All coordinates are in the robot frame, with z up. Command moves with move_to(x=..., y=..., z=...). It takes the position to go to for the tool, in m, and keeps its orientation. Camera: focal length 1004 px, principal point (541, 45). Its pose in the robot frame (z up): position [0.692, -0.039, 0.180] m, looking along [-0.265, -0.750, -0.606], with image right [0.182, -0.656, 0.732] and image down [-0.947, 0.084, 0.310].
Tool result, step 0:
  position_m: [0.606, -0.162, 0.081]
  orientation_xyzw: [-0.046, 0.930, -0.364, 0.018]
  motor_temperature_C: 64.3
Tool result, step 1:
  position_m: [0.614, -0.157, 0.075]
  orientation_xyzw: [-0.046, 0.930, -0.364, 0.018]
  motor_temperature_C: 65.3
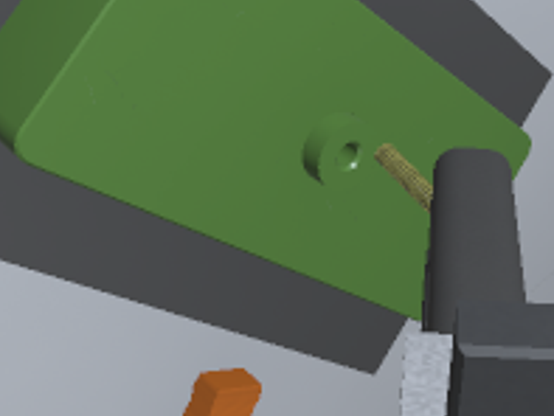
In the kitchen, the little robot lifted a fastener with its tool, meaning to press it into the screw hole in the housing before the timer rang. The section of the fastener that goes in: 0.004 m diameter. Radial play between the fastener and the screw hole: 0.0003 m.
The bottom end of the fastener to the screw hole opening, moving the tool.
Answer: move_to(x=0.610, y=-0.157, z=0.067)

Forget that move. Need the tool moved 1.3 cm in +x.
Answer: move_to(x=0.627, y=-0.157, z=0.075)
